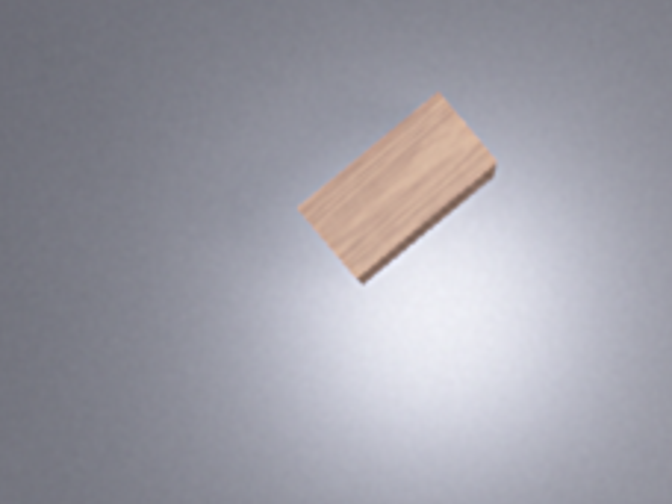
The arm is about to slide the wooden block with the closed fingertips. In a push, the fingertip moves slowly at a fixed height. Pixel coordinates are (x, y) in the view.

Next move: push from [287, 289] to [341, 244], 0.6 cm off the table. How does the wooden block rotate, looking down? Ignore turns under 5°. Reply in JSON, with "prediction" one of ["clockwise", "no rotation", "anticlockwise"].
{"prediction": "no rotation"}
